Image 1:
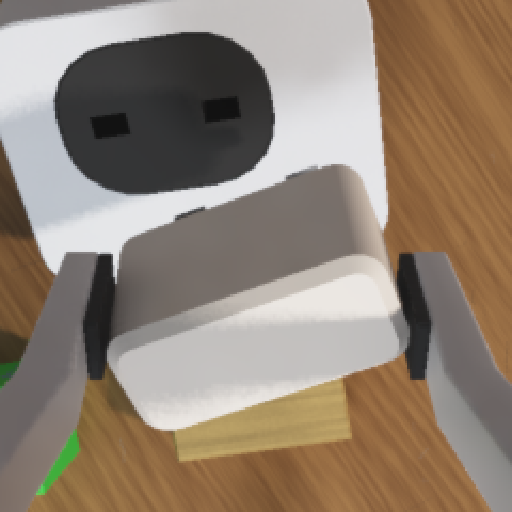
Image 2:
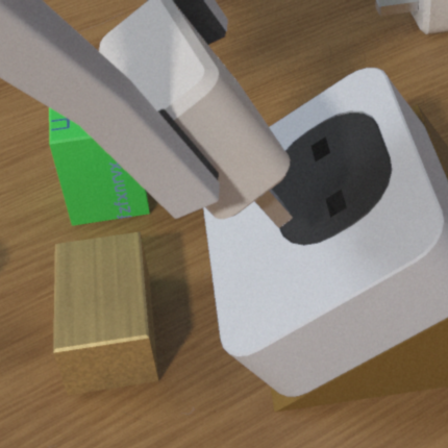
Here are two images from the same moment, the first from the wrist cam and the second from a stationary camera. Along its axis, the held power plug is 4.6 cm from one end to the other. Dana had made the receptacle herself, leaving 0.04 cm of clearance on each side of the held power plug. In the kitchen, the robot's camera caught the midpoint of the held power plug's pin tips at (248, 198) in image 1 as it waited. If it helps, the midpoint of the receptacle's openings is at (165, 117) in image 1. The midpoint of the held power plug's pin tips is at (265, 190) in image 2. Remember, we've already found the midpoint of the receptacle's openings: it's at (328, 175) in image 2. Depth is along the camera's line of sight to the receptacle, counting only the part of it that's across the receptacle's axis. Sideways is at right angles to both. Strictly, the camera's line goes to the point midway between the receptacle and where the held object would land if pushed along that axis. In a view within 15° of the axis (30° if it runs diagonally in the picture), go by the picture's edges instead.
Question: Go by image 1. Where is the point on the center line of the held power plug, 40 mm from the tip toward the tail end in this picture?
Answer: (257, 329)

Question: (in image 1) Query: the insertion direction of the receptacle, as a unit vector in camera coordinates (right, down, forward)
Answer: [-0.01, -0.60, 0.80]

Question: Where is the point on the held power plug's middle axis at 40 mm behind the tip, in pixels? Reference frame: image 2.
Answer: (166, 77)

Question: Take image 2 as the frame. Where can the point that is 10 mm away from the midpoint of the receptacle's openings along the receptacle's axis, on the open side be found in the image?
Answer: (306, 151)

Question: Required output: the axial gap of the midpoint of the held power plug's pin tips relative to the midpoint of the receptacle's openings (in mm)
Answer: 18 mm

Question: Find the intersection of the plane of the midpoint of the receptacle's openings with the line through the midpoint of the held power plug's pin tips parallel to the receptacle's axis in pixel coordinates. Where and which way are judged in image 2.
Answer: (306, 232)

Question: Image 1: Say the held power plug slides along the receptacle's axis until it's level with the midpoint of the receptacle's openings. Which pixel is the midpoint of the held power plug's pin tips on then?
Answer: (247, 149)

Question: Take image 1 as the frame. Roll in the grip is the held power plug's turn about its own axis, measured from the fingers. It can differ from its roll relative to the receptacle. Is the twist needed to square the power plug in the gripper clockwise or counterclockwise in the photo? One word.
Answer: clockwise

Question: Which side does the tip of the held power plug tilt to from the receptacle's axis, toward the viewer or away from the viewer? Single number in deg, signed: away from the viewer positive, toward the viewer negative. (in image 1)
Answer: 3.6

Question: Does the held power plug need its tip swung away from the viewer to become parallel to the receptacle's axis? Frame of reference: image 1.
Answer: no

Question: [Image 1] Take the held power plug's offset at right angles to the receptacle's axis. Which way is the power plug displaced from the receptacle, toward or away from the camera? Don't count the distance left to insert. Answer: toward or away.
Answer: away

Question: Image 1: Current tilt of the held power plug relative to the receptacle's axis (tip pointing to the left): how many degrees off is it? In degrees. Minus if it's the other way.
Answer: 0.9

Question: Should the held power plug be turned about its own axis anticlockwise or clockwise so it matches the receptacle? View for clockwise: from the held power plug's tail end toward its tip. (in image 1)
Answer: clockwise

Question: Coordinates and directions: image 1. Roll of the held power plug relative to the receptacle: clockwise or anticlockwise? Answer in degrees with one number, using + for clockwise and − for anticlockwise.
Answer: -12.8

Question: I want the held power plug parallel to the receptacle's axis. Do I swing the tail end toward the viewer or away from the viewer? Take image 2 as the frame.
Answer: away

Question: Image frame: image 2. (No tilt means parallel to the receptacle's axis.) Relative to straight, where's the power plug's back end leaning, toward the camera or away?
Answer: It's leaning toward the camera.

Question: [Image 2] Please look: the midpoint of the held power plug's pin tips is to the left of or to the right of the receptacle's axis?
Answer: left
